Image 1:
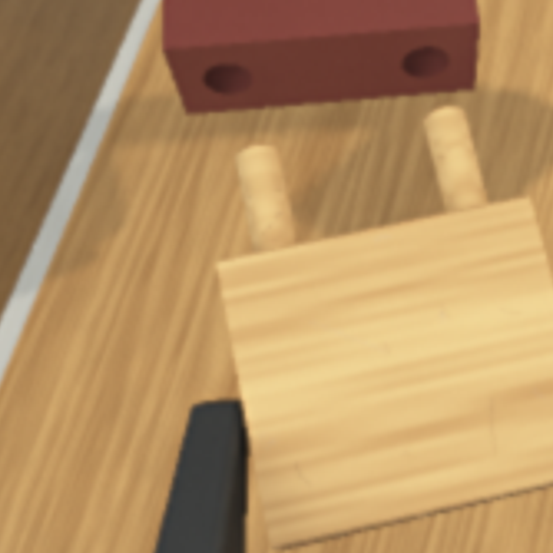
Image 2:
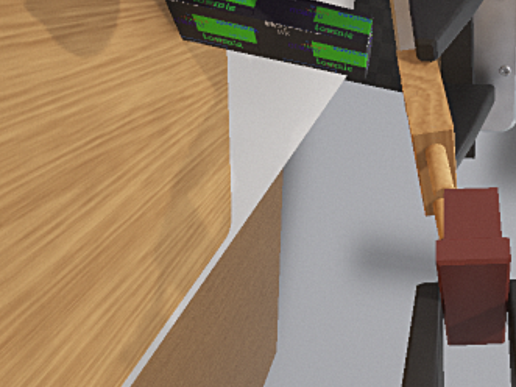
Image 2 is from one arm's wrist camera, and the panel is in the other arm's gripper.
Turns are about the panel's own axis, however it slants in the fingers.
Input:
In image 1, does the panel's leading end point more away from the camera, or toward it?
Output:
away

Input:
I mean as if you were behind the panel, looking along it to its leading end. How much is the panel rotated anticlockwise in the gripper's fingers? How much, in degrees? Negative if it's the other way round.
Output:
-2
